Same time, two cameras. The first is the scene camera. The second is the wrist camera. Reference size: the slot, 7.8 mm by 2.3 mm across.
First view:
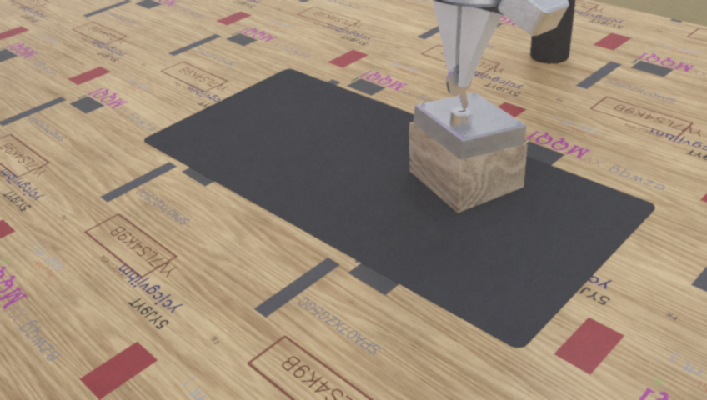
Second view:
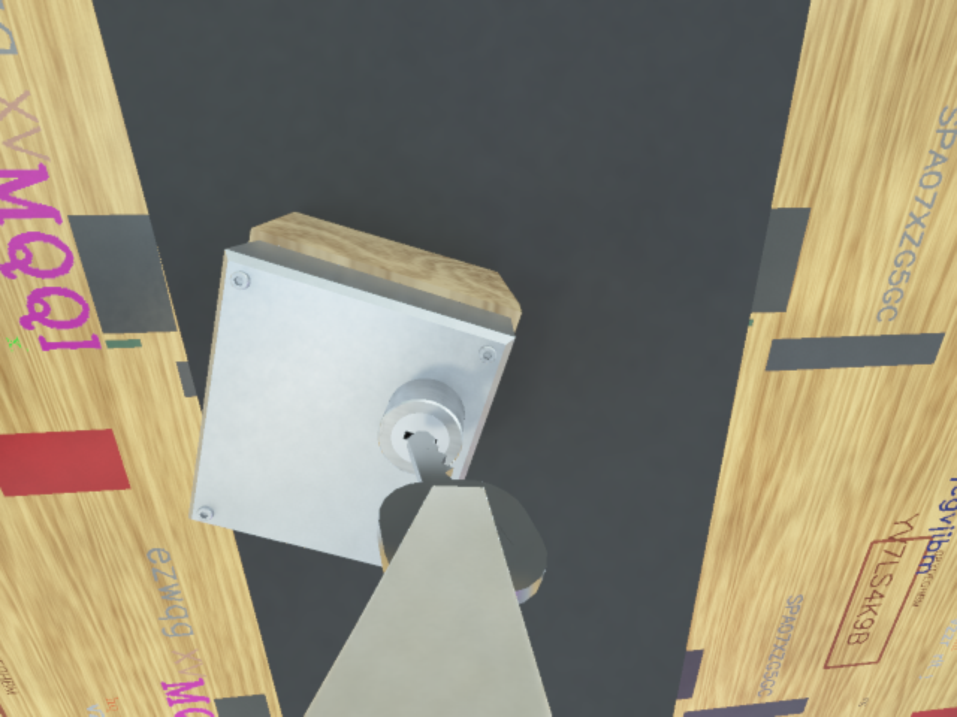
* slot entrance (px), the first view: (462, 111)
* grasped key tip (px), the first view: (464, 108)
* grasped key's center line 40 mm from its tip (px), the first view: (457, 71)
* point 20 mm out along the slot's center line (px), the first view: (464, 90)
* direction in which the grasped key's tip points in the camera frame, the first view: [0.25, 0.72, 0.64]
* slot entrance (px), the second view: (420, 439)
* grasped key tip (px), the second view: (421, 435)
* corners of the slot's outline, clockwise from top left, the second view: (405, 430), (437, 439), (434, 447), (402, 438)
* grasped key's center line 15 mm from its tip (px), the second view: (437, 476)
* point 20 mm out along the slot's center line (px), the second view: (408, 490)
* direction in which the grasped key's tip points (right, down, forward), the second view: [-0.31, -0.41, 0.86]
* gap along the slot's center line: 3.7 mm
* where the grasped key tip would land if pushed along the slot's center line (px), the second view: (423, 427)
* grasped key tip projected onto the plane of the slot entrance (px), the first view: (464, 112)
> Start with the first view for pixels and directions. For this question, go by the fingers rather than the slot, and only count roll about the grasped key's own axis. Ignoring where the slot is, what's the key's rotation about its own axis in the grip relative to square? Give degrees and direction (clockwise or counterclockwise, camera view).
8° clockwise
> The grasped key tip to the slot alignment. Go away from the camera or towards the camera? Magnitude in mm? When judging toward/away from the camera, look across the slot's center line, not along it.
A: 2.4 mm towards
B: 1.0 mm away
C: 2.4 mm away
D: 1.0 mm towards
C
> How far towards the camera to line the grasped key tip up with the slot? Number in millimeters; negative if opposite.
-2.4
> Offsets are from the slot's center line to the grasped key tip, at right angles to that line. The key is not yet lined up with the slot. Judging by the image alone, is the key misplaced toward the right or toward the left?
Toward the right
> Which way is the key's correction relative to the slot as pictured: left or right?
Left
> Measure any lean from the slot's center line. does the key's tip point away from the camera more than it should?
yes
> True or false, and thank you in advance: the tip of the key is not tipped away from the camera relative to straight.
False
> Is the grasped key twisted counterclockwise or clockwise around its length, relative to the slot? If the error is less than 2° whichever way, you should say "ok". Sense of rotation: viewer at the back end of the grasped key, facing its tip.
counterclockwise
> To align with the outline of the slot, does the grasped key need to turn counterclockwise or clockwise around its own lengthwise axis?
clockwise
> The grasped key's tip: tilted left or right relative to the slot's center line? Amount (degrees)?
right, 15°
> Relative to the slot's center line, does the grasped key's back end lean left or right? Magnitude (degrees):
left, 15°
